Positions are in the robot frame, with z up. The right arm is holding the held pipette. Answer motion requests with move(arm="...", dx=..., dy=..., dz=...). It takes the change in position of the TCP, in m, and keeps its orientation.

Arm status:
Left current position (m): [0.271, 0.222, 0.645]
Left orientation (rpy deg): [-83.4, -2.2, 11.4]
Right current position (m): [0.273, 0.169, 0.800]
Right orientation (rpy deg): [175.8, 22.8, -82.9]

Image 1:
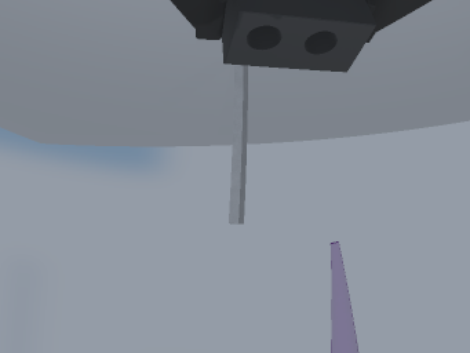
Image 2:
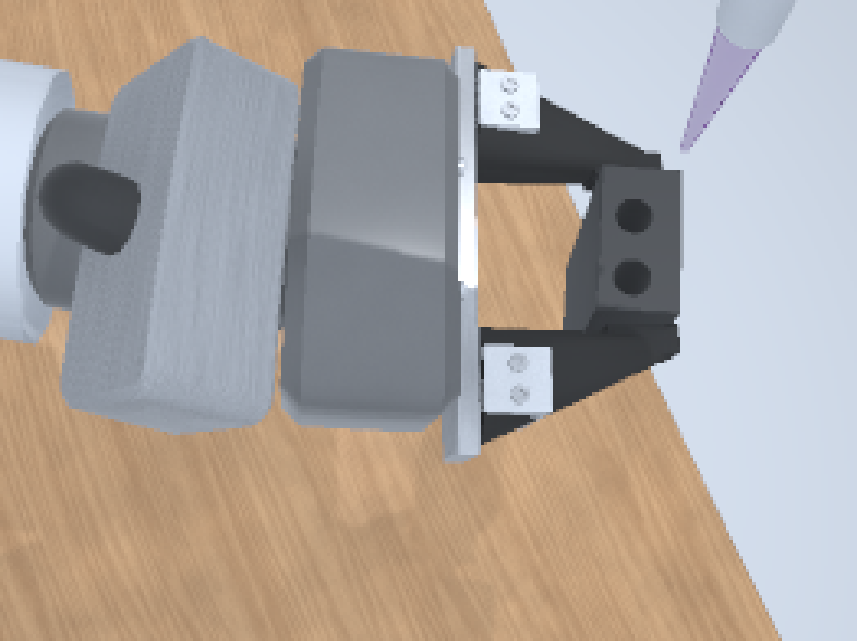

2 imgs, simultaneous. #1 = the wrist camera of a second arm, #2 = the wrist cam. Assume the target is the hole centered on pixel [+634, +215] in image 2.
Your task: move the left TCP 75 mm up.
move(arm="left", dx=0.000, dy=0.000, dz=0.075)

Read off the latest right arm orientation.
[175.8, 22.8, -82.9]
